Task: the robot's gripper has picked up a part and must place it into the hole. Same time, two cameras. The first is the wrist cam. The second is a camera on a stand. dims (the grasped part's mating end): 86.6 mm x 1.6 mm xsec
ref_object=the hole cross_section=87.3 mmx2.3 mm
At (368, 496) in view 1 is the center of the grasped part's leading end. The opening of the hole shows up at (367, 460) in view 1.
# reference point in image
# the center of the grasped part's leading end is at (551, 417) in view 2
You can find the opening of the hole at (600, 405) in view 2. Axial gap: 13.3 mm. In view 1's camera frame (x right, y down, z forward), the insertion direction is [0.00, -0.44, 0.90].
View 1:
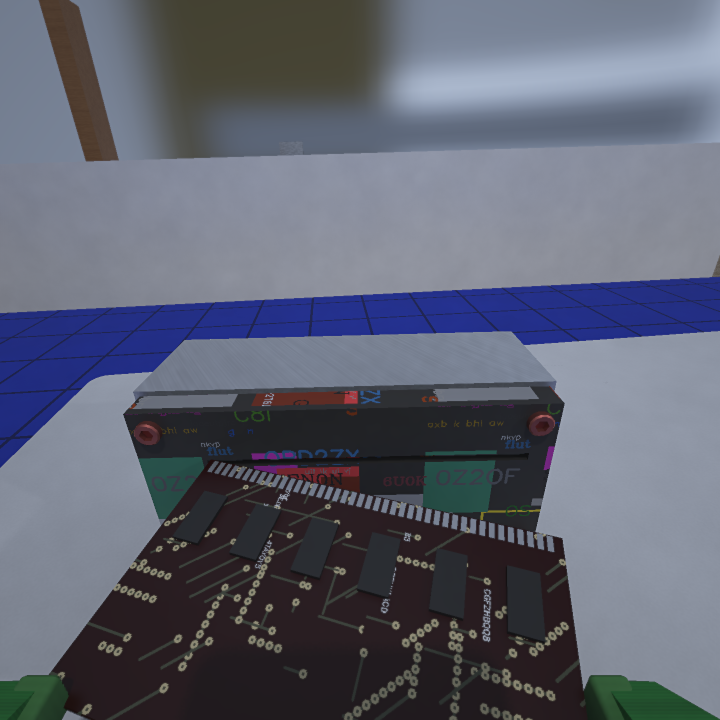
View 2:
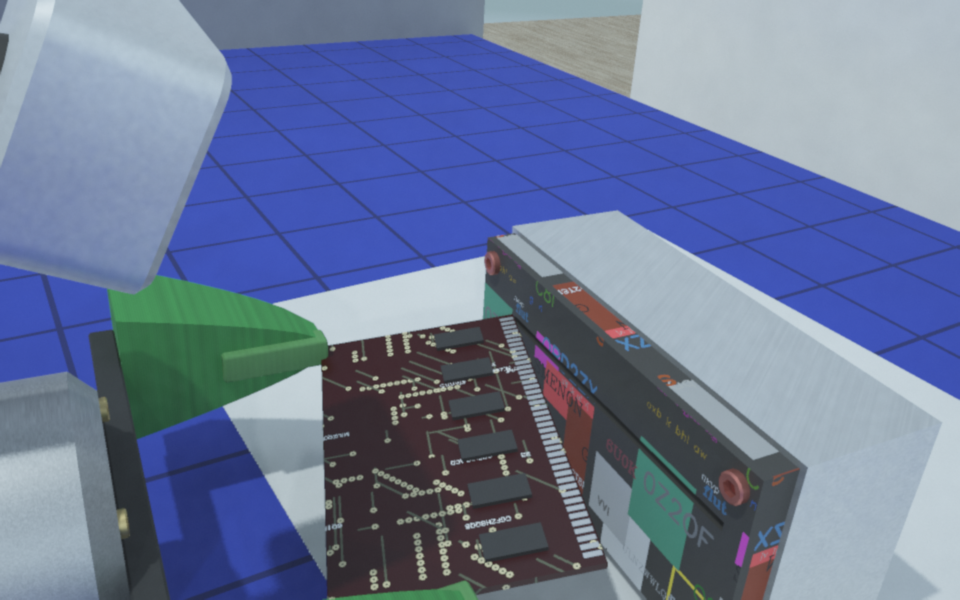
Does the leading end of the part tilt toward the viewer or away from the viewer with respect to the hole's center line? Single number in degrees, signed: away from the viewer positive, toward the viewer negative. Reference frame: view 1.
-9

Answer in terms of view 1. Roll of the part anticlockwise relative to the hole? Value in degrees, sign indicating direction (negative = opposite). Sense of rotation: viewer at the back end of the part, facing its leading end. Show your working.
Across its leading end, its midline runs from (218, 462) to (551, 537)
Matched to the hole, that would run from (219, 465) to (552, 534)
So it's rolled about 2° clockwise
Answer: -2

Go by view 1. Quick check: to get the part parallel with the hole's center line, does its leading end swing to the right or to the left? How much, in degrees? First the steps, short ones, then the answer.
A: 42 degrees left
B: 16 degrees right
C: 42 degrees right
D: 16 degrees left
Leading end at (368, 496)
30 mm back along its center line: (326, 630)
If it were straight, that would be at (371, 623)
The difference has a component of 46.2 px to the left
At about 5.57 px/mm, that's 46.2 / 5.57 = 8.3 mm
Its back end leans asin(8.3 / 30) = 16° that way, so its leading end points to the right
Answer: D

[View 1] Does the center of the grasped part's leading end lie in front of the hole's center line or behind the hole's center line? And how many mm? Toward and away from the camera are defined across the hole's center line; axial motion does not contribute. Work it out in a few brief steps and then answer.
View 1: leading end at (368, 496), hole at (367, 460)
View 2: leading end at (551, 417), hole at (600, 405)
Let g be the gap along the axis, d the offset away from view 1's camera, and s the offset to the right in view 1
s ≈ 0.0 mm
In view 1 it looks 8.5 mm out along the axis: 0.64 g + 0.77 d = 8.5
In view 2 it looks -0.1 mm across the axis (down is positive): 0.76 d + 0.66 s = -0.1
Solving: g = 13.4 mm, d = -0.1 mm
Answer: in front, 0.1 mm
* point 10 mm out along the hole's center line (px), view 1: (368, 486)
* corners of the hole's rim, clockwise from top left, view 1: (212, 460), (523, 453), (522, 459), (213, 466)
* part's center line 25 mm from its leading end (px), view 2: (443, 437)
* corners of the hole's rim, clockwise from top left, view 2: (516, 317), (719, 518), (717, 526), (516, 325)
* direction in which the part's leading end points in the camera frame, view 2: [0.98, -0.16, 0.11]
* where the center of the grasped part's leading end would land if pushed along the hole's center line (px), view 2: (600, 404)
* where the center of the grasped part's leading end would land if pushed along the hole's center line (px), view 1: (367, 459)

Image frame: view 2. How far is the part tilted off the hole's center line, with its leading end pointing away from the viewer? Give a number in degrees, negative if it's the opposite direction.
-18

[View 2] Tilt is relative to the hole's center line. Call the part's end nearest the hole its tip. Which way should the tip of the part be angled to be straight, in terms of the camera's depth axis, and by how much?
Away from the camera, 18°
